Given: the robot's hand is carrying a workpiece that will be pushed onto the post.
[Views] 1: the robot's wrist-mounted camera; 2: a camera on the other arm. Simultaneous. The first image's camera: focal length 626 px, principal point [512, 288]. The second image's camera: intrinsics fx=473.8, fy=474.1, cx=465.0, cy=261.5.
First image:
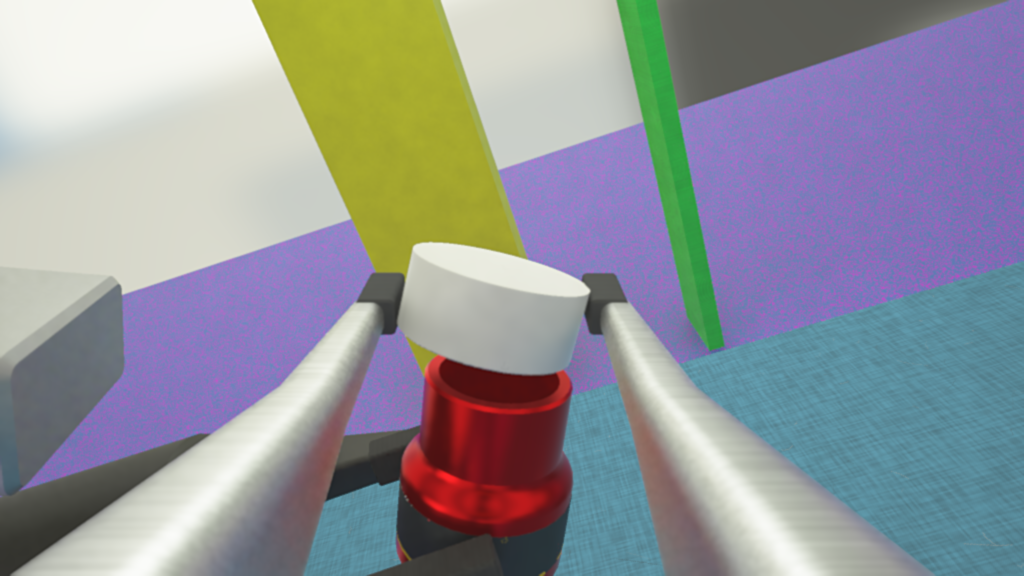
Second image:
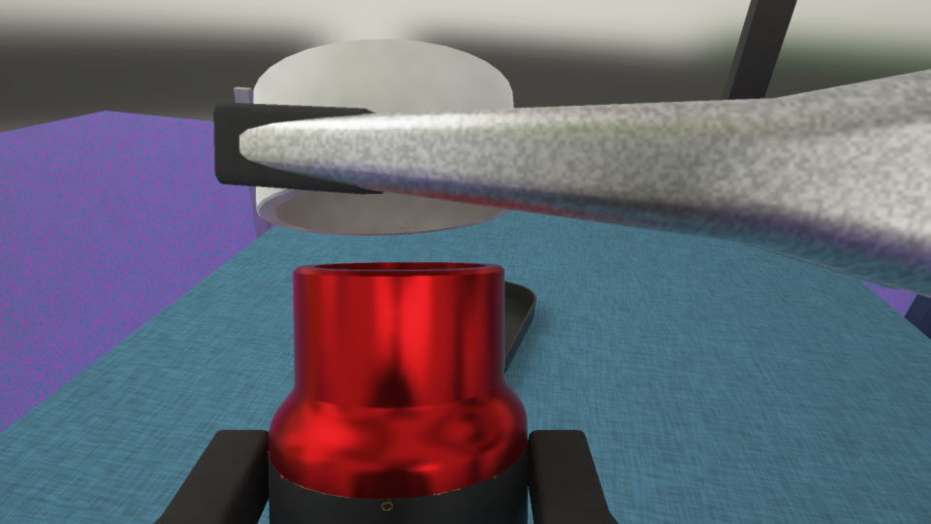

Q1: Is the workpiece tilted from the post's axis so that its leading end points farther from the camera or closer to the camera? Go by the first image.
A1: closer

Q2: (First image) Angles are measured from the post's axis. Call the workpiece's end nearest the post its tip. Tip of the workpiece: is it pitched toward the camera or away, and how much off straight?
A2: Toward, 6°
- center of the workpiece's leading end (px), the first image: [484, 339]
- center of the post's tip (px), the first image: [499, 373]
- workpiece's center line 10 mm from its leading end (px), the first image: [494, 296]
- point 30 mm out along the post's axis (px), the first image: [515, 247]
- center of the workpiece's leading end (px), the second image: [394, 213]
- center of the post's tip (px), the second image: [401, 265]
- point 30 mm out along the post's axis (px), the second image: [401, 81]
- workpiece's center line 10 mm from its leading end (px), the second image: [391, 151]
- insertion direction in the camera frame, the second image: [0.00, 1.00, 0.04]
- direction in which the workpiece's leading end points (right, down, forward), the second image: [0.07, 0.99, -0.10]
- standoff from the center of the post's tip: 8 mm
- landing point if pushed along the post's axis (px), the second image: [395, 266]
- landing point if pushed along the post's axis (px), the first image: [480, 372]

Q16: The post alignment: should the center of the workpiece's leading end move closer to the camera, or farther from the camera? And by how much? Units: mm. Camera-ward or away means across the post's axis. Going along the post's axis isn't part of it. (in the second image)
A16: 4 mm farther
